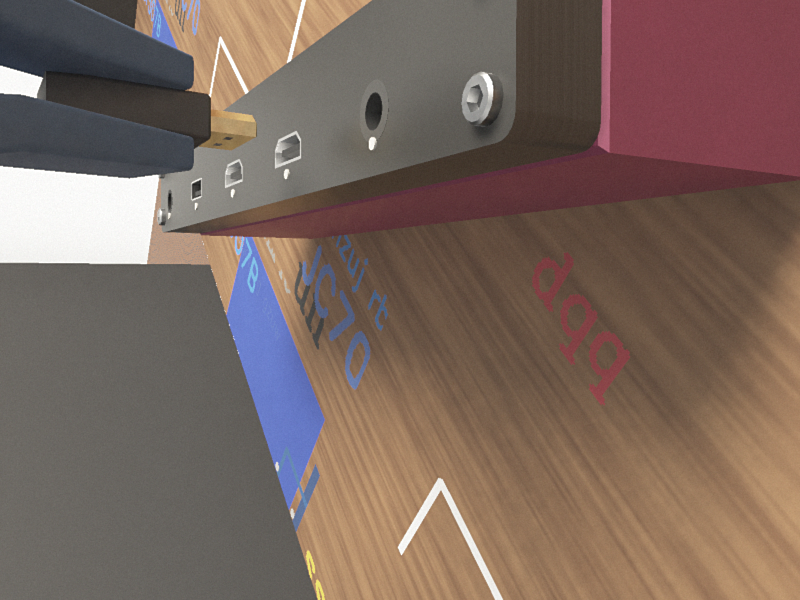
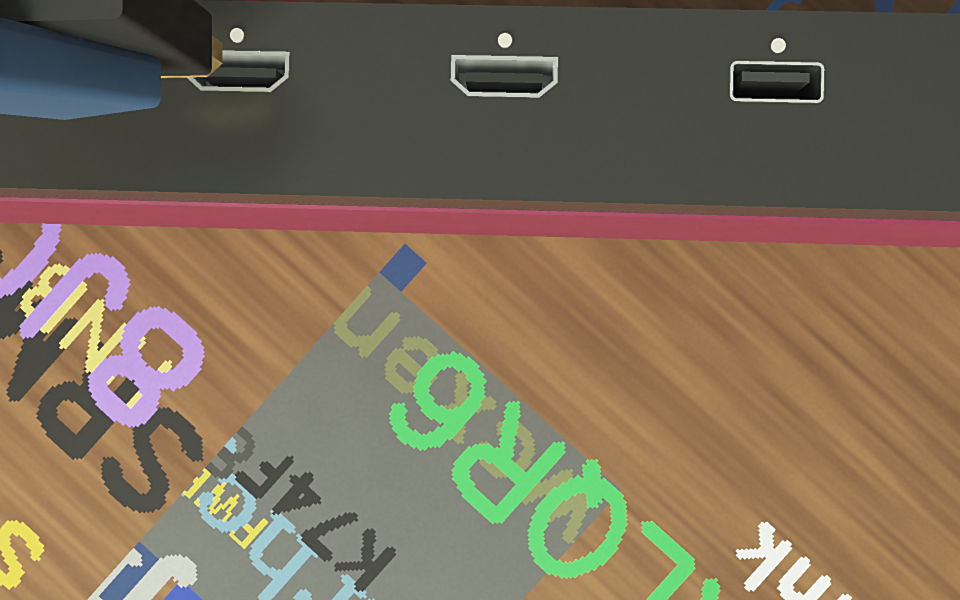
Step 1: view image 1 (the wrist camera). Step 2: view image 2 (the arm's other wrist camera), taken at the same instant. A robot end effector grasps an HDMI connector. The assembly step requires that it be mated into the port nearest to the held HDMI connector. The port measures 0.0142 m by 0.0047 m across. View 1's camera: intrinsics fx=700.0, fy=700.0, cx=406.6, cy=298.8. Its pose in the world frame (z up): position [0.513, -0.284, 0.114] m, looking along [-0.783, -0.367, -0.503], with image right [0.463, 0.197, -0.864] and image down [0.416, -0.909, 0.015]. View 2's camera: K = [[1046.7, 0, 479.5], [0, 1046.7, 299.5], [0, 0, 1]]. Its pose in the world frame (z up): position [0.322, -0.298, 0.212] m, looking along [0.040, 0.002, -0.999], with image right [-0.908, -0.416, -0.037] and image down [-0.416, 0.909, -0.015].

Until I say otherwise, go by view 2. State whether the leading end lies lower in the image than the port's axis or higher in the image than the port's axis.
lower

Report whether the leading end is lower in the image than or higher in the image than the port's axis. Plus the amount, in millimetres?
lower, 1.2 mm

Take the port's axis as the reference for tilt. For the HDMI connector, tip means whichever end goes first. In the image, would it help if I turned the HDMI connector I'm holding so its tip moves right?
No

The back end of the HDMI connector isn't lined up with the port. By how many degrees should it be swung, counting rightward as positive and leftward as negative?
+2°

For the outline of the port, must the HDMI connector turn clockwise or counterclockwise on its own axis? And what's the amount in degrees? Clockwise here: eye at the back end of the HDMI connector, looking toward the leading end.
clockwise, 2°

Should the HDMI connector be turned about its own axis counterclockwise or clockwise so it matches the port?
clockwise

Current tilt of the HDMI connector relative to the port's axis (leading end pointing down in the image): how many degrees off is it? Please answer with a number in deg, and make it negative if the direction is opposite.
-1

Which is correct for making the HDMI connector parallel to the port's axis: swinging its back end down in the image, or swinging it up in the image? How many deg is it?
up, 1°

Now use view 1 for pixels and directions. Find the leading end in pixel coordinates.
(244, 132)

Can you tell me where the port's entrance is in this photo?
(287, 149)

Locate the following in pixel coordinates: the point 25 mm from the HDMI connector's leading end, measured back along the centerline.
(106, 114)

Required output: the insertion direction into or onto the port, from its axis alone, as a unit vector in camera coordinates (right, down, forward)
[0.86, -0.02, 0.50]

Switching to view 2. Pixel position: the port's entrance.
(236, 71)

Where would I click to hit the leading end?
(172, 61)

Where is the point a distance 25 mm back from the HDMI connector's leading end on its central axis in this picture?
(89, 10)

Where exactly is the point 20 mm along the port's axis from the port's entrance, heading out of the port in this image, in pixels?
(193, 34)

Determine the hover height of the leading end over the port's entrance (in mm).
10.9 mm

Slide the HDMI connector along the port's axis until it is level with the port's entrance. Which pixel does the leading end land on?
(197, 79)

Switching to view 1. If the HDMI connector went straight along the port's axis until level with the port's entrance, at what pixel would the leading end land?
(297, 138)

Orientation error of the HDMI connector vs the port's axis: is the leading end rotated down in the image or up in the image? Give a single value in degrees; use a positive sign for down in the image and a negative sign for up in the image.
1

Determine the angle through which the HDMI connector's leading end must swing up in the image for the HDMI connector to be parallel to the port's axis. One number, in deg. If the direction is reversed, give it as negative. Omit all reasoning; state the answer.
1
